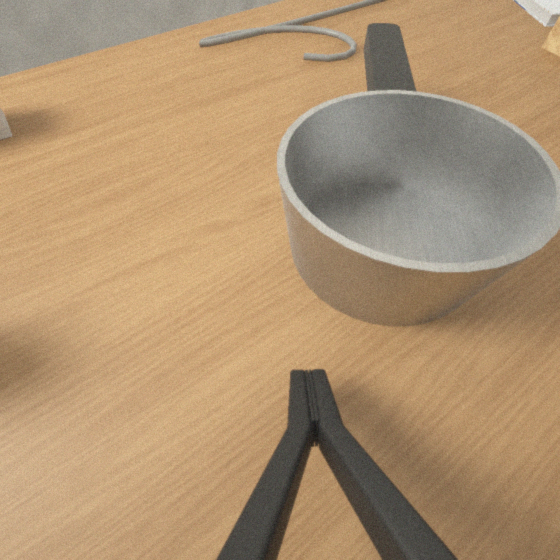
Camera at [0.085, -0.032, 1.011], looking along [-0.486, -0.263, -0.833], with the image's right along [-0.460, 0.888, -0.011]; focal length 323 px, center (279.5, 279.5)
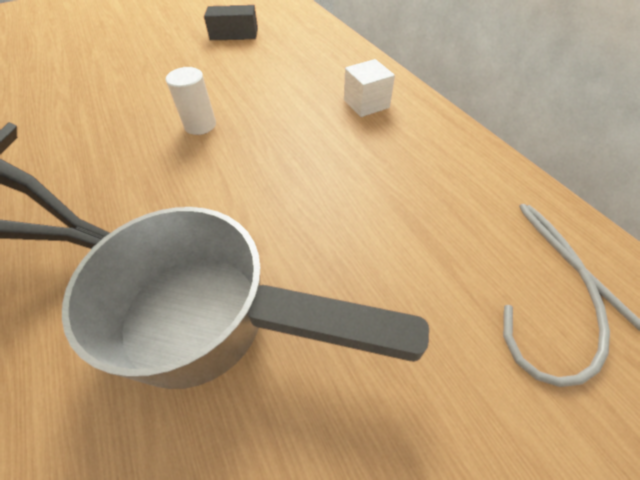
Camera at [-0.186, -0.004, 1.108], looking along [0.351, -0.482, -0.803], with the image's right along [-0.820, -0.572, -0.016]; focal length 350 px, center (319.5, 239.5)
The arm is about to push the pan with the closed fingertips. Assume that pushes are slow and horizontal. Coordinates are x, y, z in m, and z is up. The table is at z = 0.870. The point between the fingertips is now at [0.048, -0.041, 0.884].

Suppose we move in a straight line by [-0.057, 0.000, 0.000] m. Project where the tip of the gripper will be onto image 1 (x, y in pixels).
[357, 274]

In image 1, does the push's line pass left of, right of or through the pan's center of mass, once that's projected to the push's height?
Through it

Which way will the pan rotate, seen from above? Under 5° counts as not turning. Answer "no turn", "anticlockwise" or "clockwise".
no turn
